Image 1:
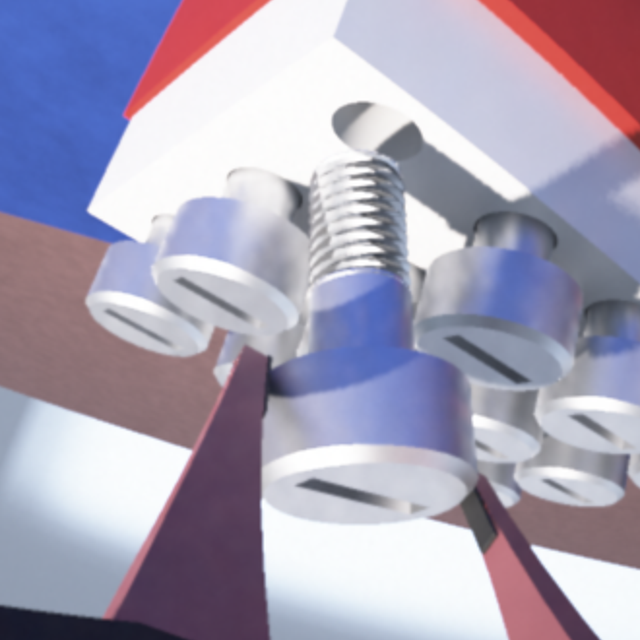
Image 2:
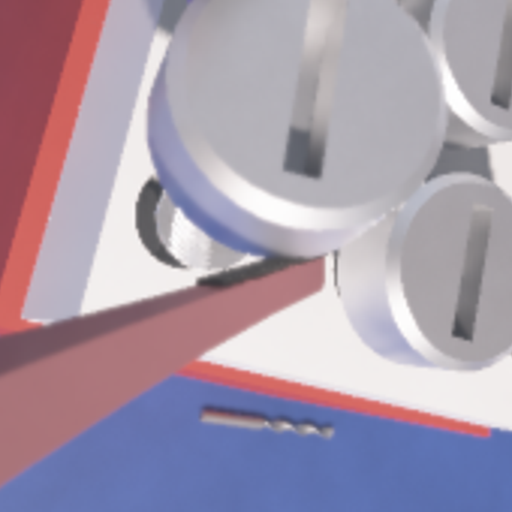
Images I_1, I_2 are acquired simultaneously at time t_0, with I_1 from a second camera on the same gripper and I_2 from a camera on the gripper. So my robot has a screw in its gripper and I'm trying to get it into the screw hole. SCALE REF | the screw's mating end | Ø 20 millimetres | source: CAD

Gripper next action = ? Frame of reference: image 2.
Swing the screw's tail end 14° toward the bottom of the picture and 11° away from the viewer, pivoting on its tip. Move the screw 1 mm toward the top of the picture and 2 mm away from the viewer. Then guide it straight in.
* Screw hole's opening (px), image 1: [376, 132]
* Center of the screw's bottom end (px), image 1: [356, 178]
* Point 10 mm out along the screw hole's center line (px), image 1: [365, 169]
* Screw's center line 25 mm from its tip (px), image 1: [360, 279]
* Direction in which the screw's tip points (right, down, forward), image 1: [0.02, -0.82, 0.57]
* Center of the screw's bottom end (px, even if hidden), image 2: [207, 219]
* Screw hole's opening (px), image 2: [185, 215]
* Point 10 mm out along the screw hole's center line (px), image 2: [206, 212]
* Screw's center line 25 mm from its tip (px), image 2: [238, 180]
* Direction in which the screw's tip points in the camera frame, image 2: [-0.30, 0.35, 0.89]
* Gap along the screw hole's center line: 14 mm
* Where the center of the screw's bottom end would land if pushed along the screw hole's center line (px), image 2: [176, 223]
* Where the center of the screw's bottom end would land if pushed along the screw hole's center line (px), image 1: [373, 125]

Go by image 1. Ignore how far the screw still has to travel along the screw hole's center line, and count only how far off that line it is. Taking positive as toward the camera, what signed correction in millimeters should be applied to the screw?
-2 mm

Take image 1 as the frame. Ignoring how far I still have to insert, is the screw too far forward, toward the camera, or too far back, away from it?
It's too far forward.
